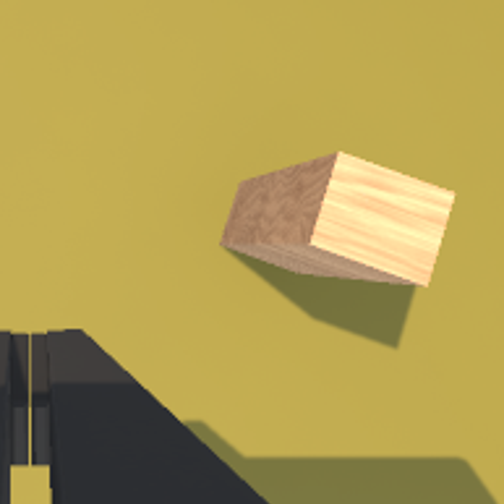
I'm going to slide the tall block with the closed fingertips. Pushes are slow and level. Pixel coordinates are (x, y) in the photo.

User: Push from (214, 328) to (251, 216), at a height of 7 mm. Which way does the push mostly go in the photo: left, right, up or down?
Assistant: up

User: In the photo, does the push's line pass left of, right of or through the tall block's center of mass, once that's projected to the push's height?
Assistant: Left of it

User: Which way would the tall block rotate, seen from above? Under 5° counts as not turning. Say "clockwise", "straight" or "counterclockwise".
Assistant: clockwise
